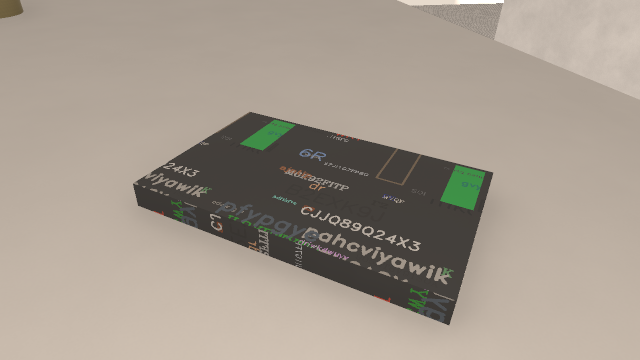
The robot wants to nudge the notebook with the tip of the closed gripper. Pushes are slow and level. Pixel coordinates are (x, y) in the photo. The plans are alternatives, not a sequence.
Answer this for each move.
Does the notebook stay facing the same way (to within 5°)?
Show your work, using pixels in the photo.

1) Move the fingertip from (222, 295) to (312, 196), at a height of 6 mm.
Center of mass: (321, 188)
The line of the push goes through the center of mass.
That leaves almost no lever to turn it.
Answer: Yes

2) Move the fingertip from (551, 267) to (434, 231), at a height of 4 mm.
Center of mass: (321, 188)
Looking along the push, its line passes 4 mm left of the center of mass.
That leaves almost no lever to turn it.
Answer: Yes
